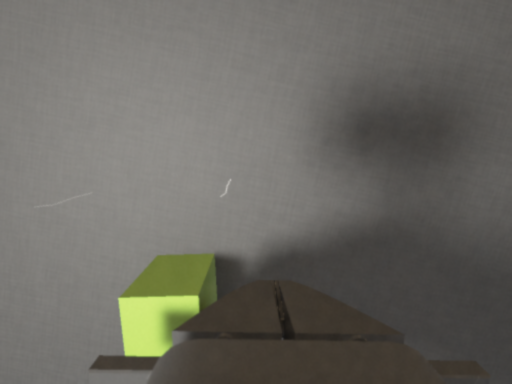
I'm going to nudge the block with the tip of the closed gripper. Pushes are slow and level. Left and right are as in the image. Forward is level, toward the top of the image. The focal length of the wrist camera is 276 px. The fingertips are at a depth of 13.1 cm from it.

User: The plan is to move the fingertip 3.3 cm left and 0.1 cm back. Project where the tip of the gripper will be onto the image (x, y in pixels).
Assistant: (205, 289)

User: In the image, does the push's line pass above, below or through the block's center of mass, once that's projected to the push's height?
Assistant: Through it

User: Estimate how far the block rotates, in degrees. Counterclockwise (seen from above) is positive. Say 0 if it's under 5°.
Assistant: 0
